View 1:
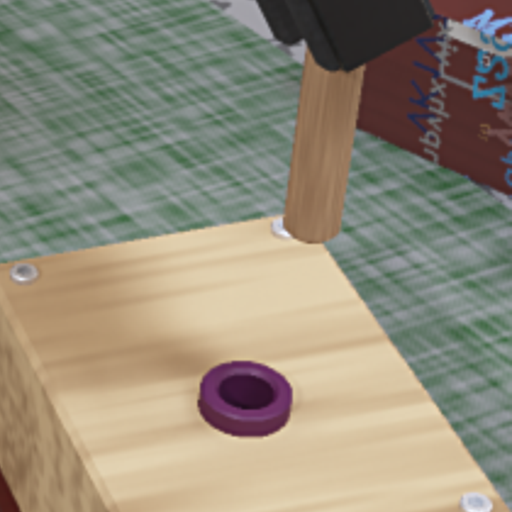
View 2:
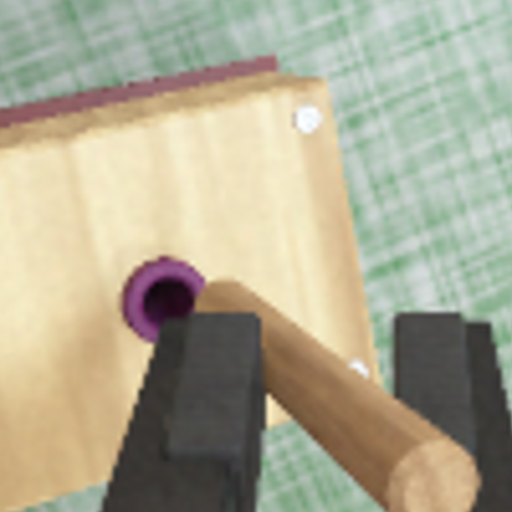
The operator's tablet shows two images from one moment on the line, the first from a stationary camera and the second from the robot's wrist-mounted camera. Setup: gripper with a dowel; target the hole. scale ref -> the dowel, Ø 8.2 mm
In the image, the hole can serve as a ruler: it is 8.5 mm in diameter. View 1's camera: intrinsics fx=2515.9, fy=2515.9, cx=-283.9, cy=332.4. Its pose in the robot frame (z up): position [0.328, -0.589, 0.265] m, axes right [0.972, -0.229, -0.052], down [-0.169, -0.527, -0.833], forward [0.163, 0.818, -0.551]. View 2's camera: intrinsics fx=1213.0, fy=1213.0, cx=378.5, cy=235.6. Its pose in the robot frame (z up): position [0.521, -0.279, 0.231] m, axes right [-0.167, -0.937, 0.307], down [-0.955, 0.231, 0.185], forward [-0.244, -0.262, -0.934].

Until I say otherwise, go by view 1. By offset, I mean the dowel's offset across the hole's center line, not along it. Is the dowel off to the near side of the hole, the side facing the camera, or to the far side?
far

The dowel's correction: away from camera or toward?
Toward the camera.

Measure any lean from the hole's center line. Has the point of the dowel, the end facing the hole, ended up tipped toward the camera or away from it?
Toward the camera

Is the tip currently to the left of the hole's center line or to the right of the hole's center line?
right

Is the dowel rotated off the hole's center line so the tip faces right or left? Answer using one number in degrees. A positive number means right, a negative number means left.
+1

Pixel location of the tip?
(310, 232)

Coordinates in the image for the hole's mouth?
(246, 388)

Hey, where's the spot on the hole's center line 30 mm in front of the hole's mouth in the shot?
(269, 233)

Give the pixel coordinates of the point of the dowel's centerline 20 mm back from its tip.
(326, 115)

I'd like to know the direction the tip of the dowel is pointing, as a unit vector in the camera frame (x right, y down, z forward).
[0.02, 0.80, 0.60]

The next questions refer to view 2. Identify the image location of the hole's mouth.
(169, 304)

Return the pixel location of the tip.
(222, 306)

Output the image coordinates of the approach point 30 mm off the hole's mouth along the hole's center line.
(224, 349)

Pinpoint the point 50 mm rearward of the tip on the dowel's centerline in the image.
(344, 411)

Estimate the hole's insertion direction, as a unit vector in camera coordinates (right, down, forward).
[-0.41, -0.16, 0.90]

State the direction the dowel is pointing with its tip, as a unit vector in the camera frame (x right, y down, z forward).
[-0.36, -0.16, 0.92]

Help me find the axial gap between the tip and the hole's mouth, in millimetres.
30 mm

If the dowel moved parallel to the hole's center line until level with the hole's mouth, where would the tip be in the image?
(167, 266)

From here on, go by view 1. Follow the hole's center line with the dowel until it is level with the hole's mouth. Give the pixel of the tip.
(286, 385)
